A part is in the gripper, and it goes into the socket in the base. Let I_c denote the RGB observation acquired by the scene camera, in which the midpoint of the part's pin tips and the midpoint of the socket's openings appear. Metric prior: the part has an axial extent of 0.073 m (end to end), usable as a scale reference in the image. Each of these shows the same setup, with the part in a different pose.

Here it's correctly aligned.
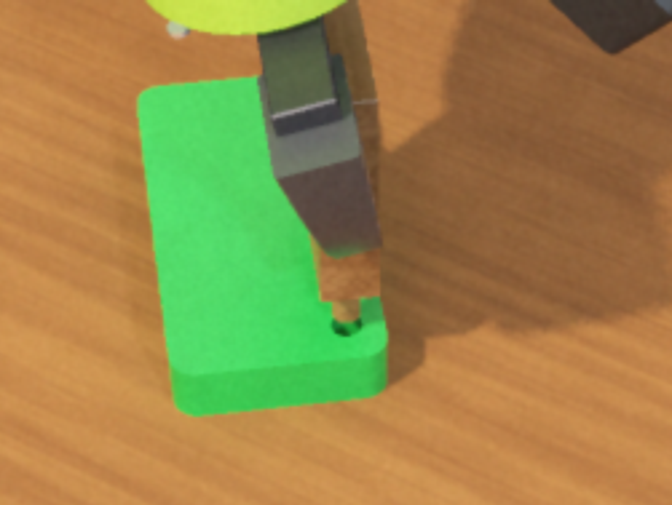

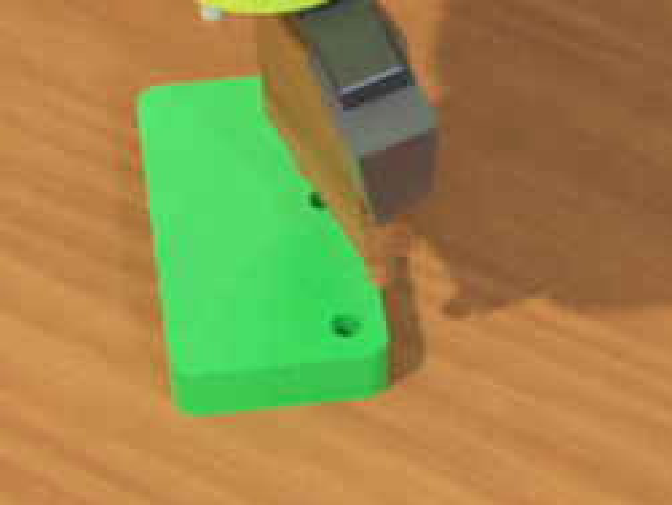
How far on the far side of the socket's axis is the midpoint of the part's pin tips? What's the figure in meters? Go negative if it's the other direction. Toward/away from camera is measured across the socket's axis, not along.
+0.001
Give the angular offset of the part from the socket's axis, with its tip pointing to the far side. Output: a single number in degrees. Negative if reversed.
-2.6
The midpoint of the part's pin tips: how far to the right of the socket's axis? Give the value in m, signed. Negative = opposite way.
+0.003
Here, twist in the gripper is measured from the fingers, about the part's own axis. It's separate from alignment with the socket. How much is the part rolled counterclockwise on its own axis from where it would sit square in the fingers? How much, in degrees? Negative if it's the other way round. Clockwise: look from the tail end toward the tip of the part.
+4.3

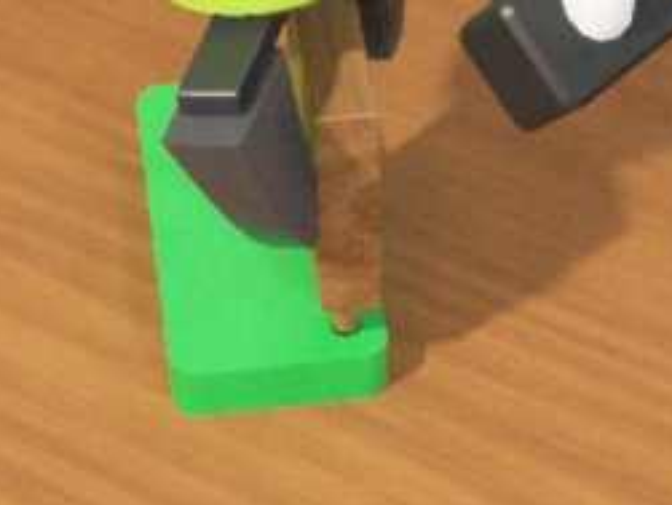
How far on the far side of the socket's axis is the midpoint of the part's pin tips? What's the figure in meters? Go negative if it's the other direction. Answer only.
0.000
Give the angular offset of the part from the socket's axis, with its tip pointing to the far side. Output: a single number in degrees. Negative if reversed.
+0.2
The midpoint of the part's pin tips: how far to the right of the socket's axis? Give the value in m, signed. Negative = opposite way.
0.000
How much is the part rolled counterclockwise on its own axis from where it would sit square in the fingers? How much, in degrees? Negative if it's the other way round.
+23.7

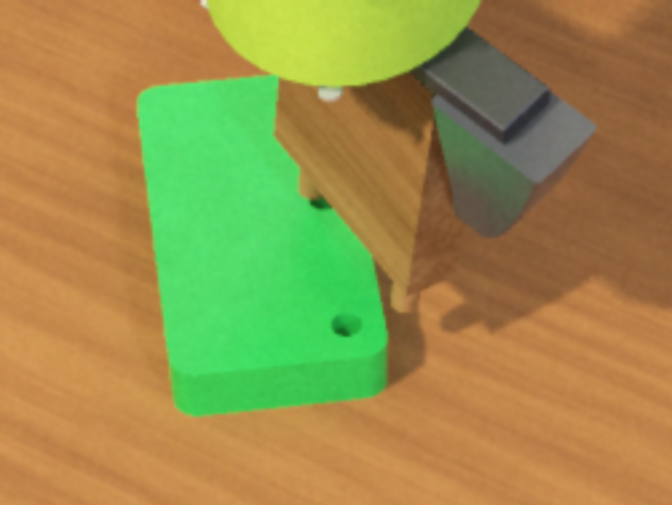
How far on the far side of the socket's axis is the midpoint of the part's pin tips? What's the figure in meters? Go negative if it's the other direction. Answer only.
+0.001
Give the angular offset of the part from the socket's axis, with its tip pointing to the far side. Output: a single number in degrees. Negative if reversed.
-0.4
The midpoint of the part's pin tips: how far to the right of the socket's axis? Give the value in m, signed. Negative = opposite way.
+0.005
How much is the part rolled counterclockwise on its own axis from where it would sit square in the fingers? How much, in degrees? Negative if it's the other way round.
-13.4

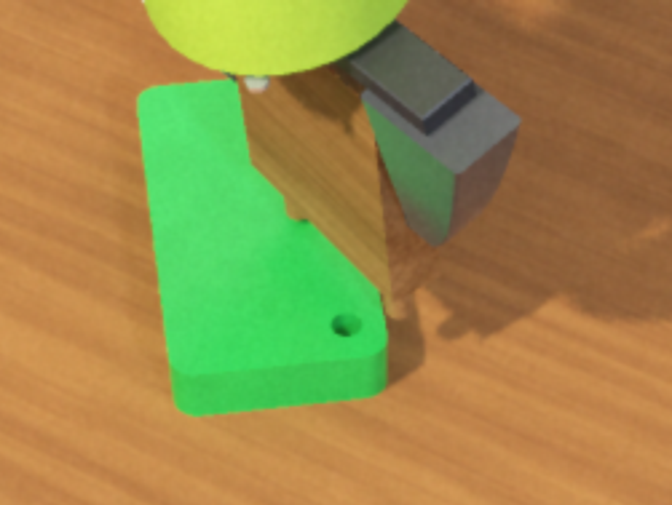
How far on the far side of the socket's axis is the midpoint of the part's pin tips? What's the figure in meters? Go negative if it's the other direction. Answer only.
-0.003
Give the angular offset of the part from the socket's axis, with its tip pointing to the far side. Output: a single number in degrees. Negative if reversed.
-0.4
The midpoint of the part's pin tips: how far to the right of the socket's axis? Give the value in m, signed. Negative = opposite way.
+0.003
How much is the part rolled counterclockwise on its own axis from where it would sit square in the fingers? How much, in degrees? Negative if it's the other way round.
-5.3

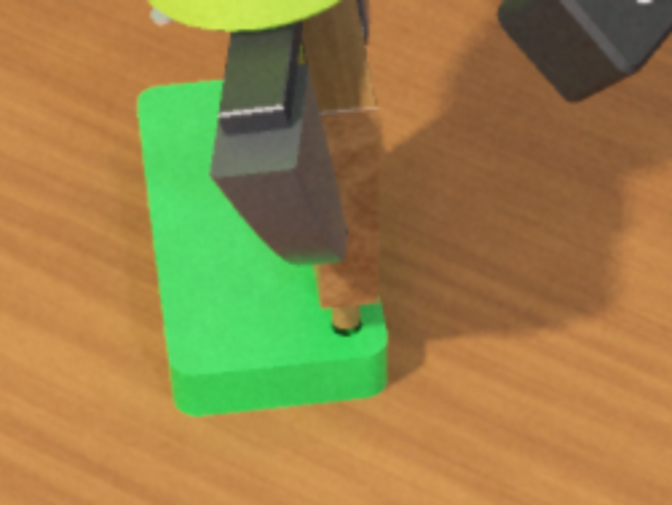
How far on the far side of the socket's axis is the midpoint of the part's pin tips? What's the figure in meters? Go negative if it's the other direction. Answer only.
0.000
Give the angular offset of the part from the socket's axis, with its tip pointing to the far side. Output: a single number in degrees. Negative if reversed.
-0.2
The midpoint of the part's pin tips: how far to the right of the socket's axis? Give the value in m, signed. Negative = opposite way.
0.000
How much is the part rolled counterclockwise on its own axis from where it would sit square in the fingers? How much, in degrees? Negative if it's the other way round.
+12.0

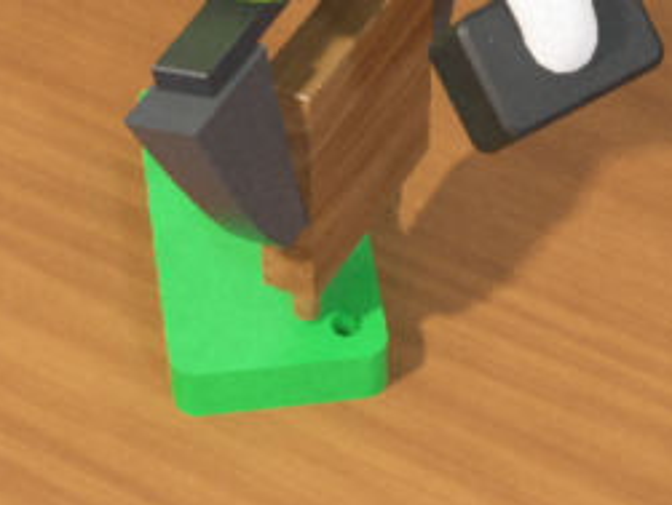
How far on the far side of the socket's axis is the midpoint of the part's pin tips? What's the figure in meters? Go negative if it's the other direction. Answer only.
0.000
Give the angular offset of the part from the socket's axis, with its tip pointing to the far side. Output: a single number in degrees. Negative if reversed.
-2.3
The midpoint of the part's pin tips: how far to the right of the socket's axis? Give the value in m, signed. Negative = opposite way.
+0.003
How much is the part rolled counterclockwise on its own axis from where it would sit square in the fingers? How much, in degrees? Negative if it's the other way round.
0.0

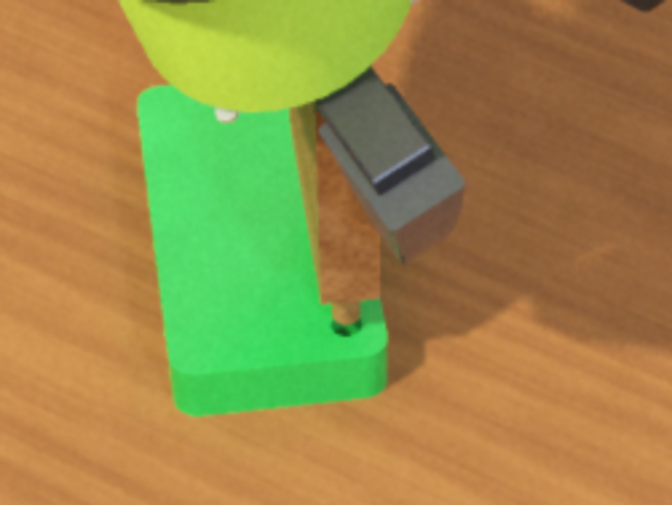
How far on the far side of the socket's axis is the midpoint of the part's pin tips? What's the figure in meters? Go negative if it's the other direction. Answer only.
0.000
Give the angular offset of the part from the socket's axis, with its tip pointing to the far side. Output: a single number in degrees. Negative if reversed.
0.0
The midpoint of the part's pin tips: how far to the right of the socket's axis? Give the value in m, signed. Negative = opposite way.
0.000
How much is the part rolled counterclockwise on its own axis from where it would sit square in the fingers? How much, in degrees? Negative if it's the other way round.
-22.4
